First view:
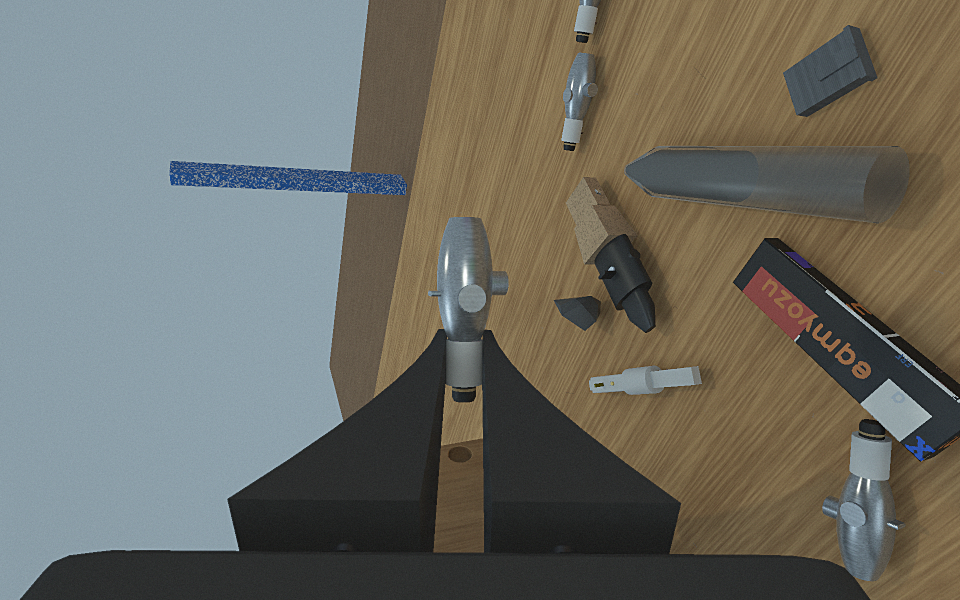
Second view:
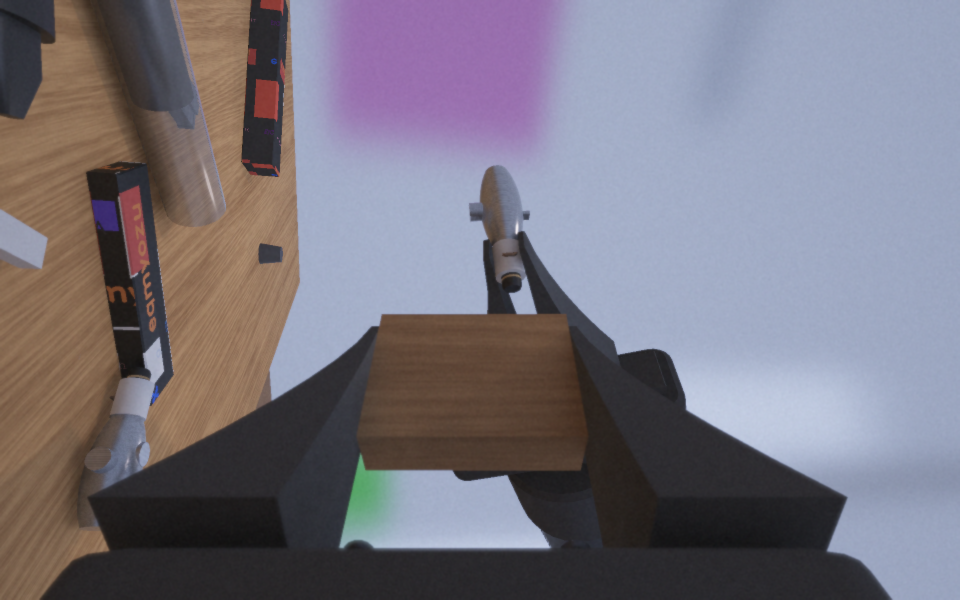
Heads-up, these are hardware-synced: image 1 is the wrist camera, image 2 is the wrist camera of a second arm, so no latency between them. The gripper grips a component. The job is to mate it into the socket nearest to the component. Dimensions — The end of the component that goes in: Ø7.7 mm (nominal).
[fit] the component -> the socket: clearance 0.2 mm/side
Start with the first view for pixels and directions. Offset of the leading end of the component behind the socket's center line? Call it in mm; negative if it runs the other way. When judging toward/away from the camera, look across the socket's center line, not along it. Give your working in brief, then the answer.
Leading end at [463, 400], socket at [460, 453]
Gap along the axis ≈ 25.1 mm
Pushed straight in, it lands at [463, 461]
Its miss has a component of 7.8 px toward the viewer
Scale that way ≈ 1.99 px/mm
Offset = 7.8 / 1.99 = 3.9 mm
=> -3.9

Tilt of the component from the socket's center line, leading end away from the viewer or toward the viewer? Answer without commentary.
toward

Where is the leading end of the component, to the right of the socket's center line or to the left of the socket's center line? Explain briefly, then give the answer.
Leading end at [463, 400], socket at [460, 453]
Gap along the axis ≈ 25.1 mm
Pushed straight in, it lands at [463, 461]
Its miss has a component of 3.3 px to the right
Scale that way ≈ 2.91 px/mm
Offset = 3.3 / 2.91 = 1.1 mm
=> right
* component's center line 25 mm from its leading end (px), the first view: [464, 322]
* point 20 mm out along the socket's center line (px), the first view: [460, 406]
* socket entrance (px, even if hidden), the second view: [516, 326]
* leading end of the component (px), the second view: [512, 289]
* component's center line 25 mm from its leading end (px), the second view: [505, 235]
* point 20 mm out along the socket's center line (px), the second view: [514, 289]
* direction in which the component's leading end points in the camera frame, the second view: [0.10, 0.88, -0.46]
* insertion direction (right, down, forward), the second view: [0.00, 0.66, -0.75]
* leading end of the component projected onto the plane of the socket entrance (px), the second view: [516, 335]

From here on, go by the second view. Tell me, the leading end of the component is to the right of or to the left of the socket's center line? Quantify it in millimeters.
0.5 mm left
